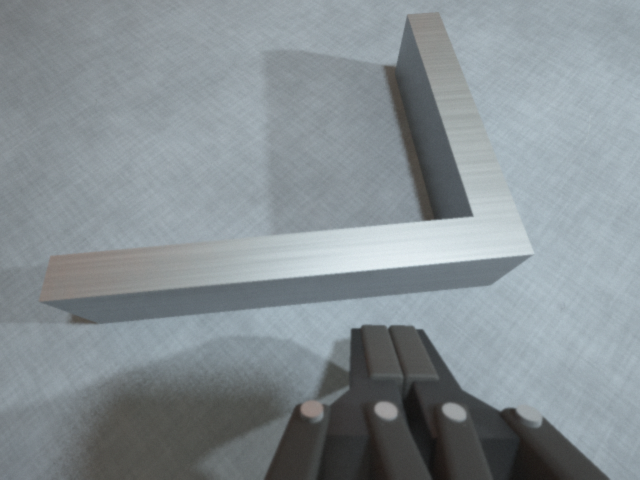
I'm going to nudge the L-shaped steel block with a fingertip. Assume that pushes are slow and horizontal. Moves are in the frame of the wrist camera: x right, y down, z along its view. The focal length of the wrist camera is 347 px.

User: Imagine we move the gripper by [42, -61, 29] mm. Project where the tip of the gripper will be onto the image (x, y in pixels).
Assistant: [478, 175]

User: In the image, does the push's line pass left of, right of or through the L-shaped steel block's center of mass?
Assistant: Right of it

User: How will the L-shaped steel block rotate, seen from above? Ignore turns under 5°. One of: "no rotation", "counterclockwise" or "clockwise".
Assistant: counterclockwise

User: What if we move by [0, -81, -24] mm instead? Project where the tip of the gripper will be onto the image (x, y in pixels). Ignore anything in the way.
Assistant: [404, 56]

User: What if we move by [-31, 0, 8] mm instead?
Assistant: [290, 345]

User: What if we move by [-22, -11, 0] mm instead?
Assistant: [315, 319]

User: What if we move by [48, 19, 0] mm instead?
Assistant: [538, 411]
